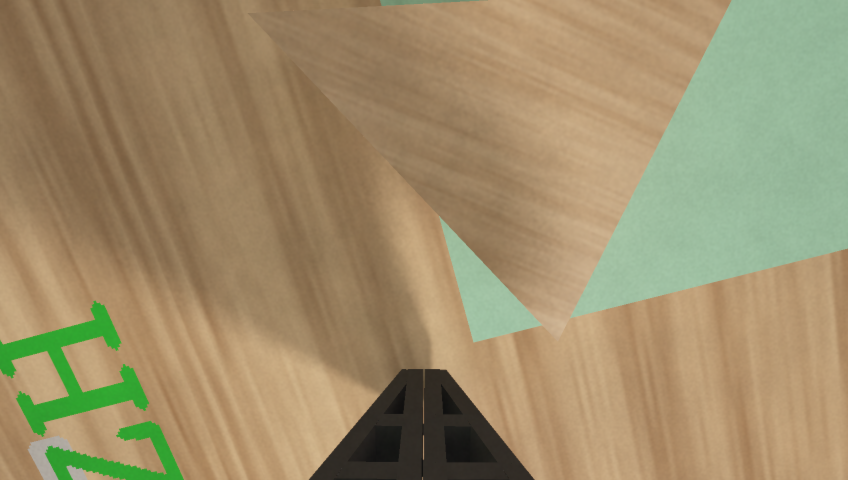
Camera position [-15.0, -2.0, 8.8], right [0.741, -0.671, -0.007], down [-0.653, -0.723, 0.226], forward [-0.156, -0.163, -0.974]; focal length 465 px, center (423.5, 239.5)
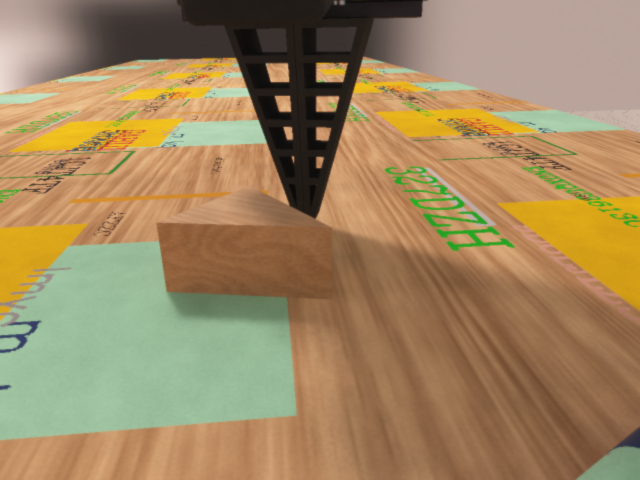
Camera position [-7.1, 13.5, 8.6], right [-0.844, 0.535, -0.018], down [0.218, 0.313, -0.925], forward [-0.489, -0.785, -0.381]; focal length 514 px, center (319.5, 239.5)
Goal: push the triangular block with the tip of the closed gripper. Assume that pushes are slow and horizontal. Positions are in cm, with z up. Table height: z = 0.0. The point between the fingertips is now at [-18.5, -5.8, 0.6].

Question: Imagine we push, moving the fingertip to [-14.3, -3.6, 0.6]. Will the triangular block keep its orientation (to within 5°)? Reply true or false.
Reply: false
